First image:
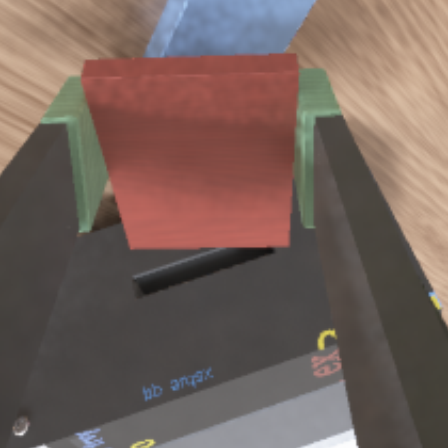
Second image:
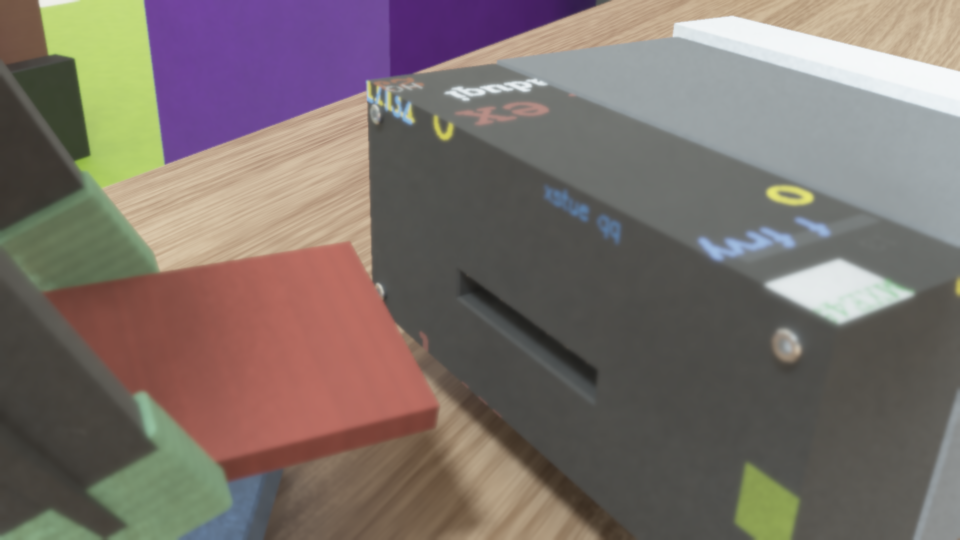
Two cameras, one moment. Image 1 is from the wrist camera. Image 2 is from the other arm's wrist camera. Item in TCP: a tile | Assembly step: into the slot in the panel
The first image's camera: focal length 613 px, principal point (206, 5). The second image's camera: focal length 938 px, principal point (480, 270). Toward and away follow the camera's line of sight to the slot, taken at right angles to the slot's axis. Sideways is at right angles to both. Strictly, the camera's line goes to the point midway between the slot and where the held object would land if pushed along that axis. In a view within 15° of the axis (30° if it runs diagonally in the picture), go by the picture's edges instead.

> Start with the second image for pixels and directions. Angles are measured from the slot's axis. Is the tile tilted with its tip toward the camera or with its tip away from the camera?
It's tilted 5° with its tip toward the camera.
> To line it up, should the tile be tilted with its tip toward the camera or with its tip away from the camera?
Tilt it 5° with its tip away from the camera.
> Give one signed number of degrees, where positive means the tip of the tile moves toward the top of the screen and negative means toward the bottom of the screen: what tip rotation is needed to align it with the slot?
4
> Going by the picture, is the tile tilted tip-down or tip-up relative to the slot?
tip-down
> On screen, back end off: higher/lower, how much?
Higher, 4°
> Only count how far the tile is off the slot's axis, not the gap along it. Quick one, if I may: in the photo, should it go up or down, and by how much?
Down, 6.6 mm
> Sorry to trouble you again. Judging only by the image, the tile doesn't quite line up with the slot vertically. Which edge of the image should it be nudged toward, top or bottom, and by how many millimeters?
Bottom, 6.6 mm
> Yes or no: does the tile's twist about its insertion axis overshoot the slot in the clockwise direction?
Yes
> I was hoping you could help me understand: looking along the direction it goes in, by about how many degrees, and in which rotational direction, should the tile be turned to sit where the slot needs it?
15° counterclockwise
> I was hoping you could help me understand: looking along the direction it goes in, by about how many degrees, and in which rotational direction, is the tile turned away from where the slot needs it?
15° clockwise
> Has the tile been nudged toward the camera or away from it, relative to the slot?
Away from it
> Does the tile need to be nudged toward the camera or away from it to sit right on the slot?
Toward it
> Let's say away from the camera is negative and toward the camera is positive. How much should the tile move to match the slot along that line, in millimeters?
+0.9 mm
